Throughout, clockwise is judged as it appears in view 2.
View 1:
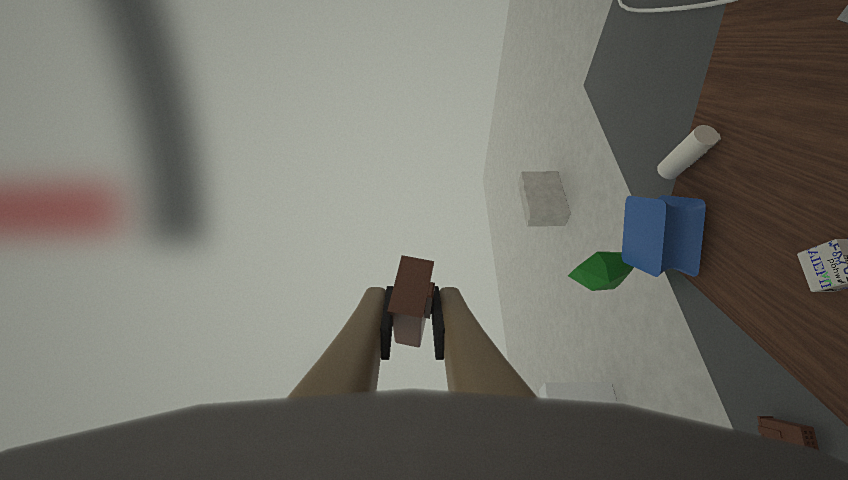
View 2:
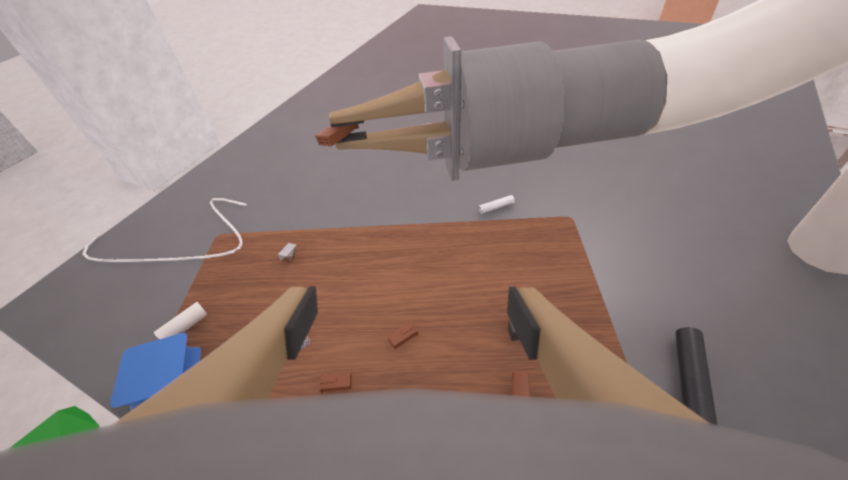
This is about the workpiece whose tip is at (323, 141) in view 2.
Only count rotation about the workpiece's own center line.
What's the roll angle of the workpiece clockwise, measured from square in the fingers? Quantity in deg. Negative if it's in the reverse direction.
-12

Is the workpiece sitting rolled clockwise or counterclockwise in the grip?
counterclockwise
